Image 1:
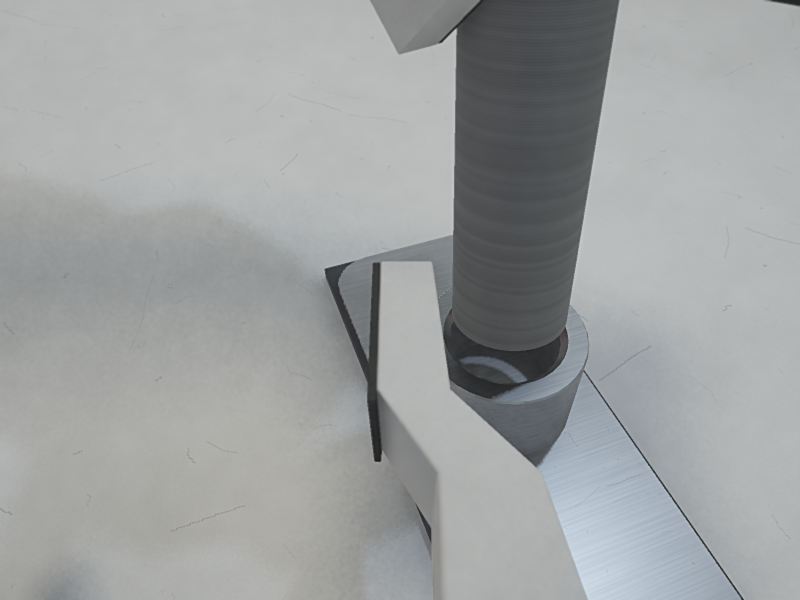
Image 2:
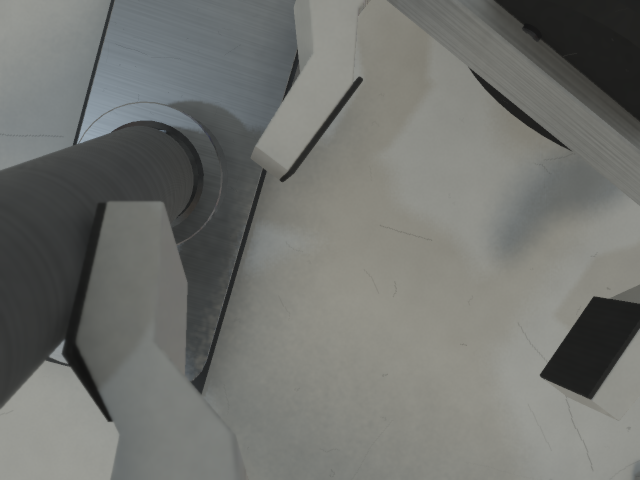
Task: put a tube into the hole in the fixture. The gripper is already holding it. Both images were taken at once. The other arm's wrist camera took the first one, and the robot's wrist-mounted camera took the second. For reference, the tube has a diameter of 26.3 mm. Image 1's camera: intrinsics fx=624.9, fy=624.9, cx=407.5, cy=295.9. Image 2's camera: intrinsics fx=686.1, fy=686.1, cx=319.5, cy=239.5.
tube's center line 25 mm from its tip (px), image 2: (113, 196)
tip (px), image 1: (508, 312)
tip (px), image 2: (142, 177)
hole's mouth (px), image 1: (505, 333)
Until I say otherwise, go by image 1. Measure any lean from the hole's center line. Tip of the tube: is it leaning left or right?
Right.
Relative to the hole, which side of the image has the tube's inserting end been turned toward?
Right
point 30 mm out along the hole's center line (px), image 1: (520, 240)
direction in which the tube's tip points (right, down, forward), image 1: [0.03, 0.79, 0.62]
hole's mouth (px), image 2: (147, 177)
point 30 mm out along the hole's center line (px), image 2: (124, 180)
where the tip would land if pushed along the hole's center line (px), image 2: (147, 177)
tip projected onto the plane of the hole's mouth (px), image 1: (505, 333)
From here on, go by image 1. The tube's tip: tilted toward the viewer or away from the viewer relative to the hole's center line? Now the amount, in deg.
8 deg toward
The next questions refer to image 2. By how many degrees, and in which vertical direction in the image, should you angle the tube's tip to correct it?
8° down
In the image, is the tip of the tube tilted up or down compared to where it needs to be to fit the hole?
up
